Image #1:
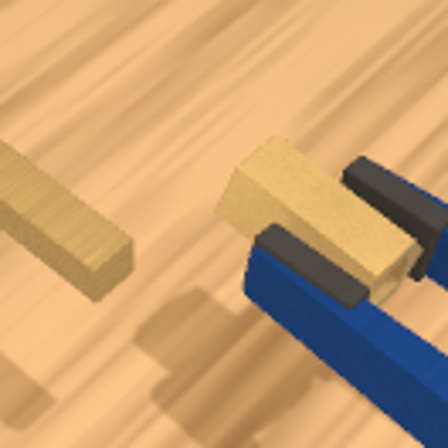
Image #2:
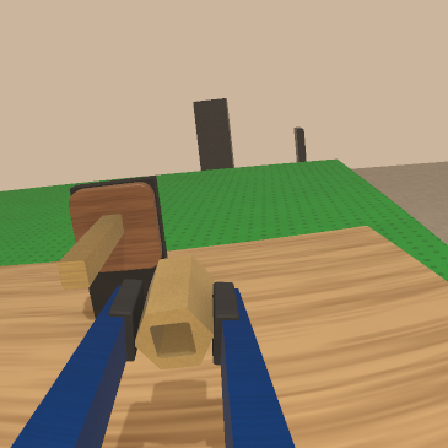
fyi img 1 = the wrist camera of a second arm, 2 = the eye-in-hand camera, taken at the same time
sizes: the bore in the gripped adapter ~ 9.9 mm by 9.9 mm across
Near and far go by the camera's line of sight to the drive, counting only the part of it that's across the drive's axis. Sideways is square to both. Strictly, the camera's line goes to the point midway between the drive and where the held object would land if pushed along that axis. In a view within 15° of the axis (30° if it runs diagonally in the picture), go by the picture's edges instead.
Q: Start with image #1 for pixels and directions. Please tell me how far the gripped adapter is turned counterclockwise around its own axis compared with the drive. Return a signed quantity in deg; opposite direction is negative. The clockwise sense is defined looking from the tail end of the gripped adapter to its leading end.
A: 4
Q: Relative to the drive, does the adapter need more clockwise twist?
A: Yes.
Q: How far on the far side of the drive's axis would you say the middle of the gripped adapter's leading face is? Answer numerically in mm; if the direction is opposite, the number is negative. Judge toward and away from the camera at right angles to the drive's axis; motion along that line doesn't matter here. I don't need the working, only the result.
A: 22.1
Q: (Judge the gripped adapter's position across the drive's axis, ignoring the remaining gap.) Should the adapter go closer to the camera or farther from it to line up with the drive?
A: Closer
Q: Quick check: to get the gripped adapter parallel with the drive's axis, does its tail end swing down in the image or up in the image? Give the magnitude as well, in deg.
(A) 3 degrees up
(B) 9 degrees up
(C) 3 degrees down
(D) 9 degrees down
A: A
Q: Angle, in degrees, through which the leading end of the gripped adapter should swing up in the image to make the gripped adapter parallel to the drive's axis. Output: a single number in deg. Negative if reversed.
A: -3
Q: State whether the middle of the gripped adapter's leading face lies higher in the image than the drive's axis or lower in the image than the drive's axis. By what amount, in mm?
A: 26.8 mm higher
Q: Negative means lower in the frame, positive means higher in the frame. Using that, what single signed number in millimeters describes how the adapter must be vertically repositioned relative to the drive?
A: -26.8 mm
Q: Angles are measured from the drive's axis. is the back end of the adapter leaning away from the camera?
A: yes
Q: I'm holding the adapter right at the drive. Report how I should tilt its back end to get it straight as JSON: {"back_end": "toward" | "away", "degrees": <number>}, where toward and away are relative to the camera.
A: {"back_end": "toward", "degrees": 3}
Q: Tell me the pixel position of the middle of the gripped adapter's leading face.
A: x=251, y=178
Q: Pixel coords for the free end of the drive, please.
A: x=114, y=271
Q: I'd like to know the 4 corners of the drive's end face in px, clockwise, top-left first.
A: x=93, y=271, x=133, y=237, x=134, y=271, x=94, y=305
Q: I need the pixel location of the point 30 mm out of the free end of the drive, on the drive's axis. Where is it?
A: x=252, y=378
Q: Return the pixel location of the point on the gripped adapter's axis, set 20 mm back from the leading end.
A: x=336, y=245
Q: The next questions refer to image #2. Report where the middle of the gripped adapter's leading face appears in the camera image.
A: x=181, y=281
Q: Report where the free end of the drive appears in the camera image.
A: x=73, y=275
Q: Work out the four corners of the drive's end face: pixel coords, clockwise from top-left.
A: x=56, y=262, x=84, y=260, x=89, y=287, x=62, y=289
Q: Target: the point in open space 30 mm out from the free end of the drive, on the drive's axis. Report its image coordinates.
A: x=40, y=318
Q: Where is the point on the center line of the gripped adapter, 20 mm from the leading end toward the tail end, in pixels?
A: x=176, y=316
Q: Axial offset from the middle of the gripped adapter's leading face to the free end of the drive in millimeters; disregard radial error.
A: 0.9 mm
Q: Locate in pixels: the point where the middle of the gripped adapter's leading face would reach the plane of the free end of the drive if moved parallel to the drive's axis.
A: x=181, y=280
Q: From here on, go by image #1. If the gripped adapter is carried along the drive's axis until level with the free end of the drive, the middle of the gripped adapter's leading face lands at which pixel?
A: x=247, y=175
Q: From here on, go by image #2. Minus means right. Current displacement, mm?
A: -31.8 mm
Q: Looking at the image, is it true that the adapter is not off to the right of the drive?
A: No
